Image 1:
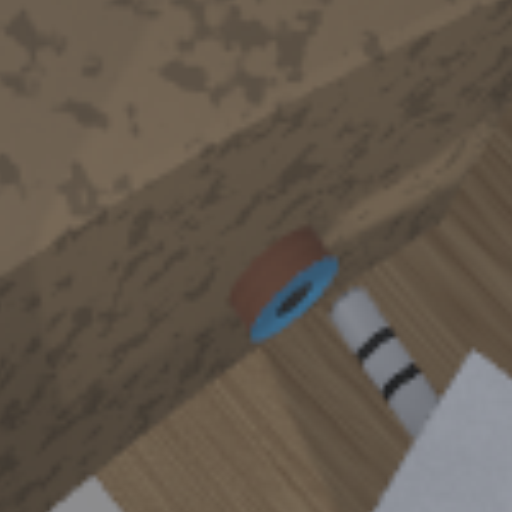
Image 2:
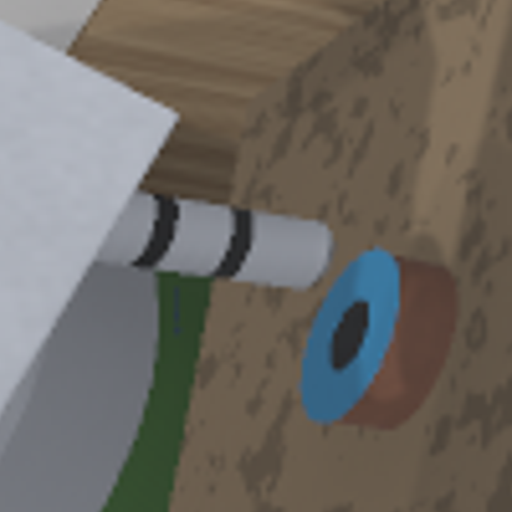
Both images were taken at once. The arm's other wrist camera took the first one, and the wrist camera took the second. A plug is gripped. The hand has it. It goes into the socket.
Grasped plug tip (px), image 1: (344, 298)
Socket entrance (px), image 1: (294, 299)
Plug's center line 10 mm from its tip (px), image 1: (415, 403)
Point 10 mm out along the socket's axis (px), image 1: (370, 403)
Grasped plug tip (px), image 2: (322, 257)
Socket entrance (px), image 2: (350, 334)
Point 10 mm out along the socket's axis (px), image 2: (140, 296)
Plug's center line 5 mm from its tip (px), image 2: (219, 241)
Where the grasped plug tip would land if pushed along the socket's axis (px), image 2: (362, 265)
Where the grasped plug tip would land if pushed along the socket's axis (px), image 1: (328, 276)

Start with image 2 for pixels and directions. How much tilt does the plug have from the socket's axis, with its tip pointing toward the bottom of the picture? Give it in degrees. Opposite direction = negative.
-3

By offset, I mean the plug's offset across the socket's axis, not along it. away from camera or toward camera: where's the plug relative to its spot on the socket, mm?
away from camera, 1.4 mm

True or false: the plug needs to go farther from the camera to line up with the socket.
False

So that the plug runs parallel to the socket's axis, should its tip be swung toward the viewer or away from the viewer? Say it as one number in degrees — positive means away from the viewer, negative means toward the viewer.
-1

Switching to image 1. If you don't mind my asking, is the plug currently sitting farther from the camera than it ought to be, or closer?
farther
